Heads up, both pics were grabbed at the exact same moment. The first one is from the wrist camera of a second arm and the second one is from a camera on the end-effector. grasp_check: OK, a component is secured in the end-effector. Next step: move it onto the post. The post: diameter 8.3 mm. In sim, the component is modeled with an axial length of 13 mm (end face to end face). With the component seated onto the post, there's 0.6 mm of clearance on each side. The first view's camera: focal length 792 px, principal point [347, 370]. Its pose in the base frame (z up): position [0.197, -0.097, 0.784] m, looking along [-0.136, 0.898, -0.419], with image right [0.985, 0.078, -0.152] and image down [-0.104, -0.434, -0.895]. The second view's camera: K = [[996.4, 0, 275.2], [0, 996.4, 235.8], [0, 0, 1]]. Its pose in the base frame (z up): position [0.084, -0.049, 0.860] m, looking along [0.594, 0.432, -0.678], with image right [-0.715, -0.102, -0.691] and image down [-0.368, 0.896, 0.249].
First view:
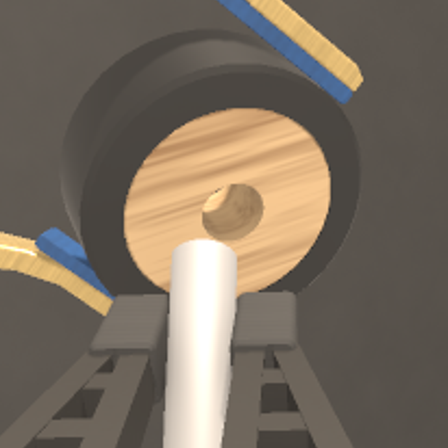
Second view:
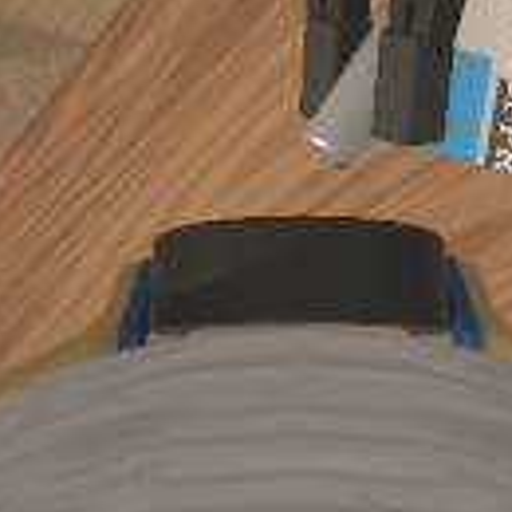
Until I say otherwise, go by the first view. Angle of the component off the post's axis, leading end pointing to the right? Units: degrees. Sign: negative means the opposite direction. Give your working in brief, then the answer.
Leading end at [233, 213]
10 mm back along its center line: [210, 180]
If it were straight, that would be at [234, 156]
The difference has a component of 23.2 px to the left
At about 6.74 px/mm, that's 23.2 / 6.74 = 3.4 mm
Its rear end leans asin(3.4 / 10) = 20° that way, so its leading end points to the right
So: 20
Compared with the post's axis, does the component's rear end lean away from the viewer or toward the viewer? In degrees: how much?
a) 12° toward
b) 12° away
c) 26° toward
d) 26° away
d
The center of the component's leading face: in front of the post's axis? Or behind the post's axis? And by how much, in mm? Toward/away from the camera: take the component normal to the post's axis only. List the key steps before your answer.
The first view: leading end at [233, 213], post at [204, 253]
The second view: leading end at [298, 241], post at [324, 154]
Let g be the gap along the axis, d the offset away from the first view's camera, and s the offset to the right in the first view
s ≈ 3.8 mm
In the first view it looks 6.1 mm out along the axis: 0.86 g - 0.51 d + 0.01 s = 6.1
In the second view it looks 3.8 mm across the axis (right is positive): 0.83 d - 0.56 s = 3.8
Solving: g = 11.3 mm, d = 7.1 mm
So: 7.1 mm behind
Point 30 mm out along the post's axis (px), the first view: [209, 73]
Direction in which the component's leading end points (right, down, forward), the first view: [0.44, 0.62, -0.64]
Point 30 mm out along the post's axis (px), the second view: [206, 334]
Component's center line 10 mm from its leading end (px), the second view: [298, 309]
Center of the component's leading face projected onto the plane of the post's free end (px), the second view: [339, 178]
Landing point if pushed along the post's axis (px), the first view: [232, 281]
